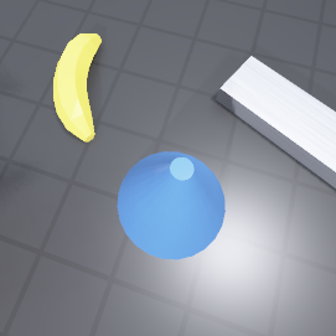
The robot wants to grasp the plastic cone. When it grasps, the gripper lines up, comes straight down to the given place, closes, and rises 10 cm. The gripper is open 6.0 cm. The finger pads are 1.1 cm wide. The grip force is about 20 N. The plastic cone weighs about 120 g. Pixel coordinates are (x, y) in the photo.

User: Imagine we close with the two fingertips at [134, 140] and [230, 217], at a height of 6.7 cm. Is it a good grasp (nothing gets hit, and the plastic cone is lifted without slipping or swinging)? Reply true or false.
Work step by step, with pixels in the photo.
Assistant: Way in: clear.
The fingers overlap it by 1.3 cm from their tips.
Width at the pads: 2.0 cm
Once gripped, the pads press on it about 20° from head-on.
Weight: about 120 g
Center of mass: [173, 194], 0.0 cm horizontally from the middle of where it's gripped
The pads can hold that.
Answer: true
